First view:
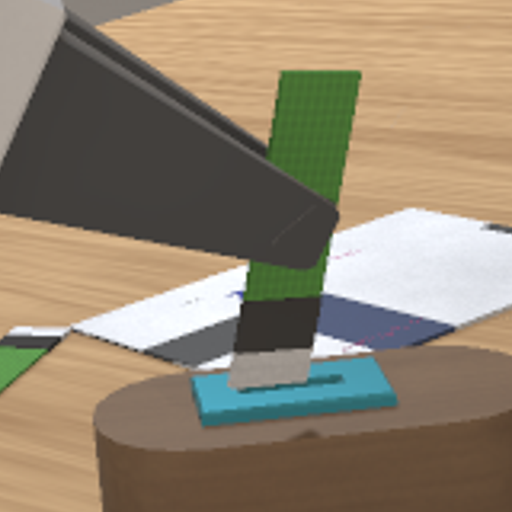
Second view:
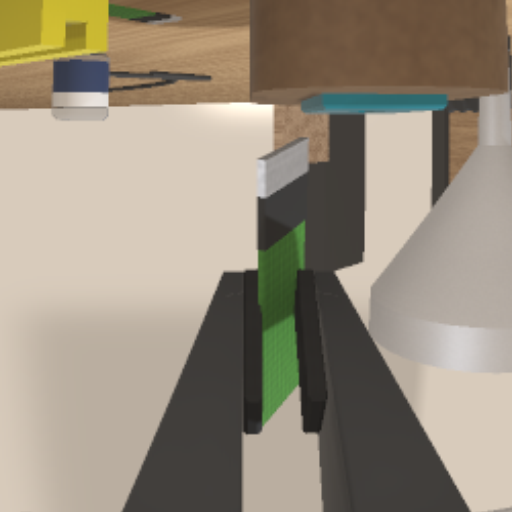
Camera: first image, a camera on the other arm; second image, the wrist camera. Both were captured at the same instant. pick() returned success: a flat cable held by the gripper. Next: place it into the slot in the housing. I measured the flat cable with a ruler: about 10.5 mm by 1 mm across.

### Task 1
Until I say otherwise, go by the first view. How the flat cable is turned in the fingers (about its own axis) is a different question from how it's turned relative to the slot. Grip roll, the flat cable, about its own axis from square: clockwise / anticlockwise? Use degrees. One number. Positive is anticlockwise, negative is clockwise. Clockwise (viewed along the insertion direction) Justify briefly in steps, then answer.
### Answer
Across its leading end, its midline runs from [229, 387] to [304, 379]
Square in the fingers, that would run from [220, 379] to [314, 388]
So it's rolled about 30° anticlockwise
Final answer: 30
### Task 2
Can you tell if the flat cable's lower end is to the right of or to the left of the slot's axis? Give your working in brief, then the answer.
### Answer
Leading end at [267, 383], slot at [290, 384]
Gap along the axis ≈ 4.0 mm
Pushed straight in, it lands at [269, 417]
Its miss has a component of 22.3 px to the left
Scale that way ≈ 8.95 px/mm
Offset = 22.3 / 8.95 = 2.5 mm
Final answer: left
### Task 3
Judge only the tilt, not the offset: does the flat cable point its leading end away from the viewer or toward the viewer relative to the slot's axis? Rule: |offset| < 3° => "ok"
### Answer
ok
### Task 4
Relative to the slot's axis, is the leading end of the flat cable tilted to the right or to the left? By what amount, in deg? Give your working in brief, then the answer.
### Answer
Leading end at [267, 383]
30 mm back along its center line: [314, 115]
If it were straight, that would be at [249, 117]
The difference has a component of 64.6 px to the right
At about 9.72 px/mm, that's 64.6 / 9.72 = 6.6 mm
Its rear end leans asin(6.6 / 30) = 13° that way, so its leading end points to the left
Final answer: left, 13°
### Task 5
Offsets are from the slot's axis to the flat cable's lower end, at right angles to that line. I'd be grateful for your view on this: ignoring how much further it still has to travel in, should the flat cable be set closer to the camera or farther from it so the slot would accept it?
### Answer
farther
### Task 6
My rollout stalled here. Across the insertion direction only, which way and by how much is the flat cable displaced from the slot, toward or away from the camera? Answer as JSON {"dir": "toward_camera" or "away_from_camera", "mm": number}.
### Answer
{"dir": "toward_camera", "mm": 9.9}
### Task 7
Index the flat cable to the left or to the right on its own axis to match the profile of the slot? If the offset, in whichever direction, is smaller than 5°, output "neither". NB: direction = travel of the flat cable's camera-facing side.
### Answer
left
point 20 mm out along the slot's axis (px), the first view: [279, 217]
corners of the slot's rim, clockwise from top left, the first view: [238, 386], [339, 375], [342, 381], [240, 393]
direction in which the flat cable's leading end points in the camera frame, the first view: [-0.10, 0.93, 0.35]
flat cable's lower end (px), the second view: [284, 147]
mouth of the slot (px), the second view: [364, 111]
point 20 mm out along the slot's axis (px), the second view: [361, 281]
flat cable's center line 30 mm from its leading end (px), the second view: [280, 376]
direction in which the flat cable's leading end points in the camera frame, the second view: [0.00, -0.98, -0.19]
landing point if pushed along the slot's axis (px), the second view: [284, 110]
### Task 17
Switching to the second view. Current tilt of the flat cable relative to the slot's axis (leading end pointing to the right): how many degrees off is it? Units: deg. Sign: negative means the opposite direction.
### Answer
1
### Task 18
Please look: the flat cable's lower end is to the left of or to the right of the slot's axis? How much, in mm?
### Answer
left, 8.9 mm
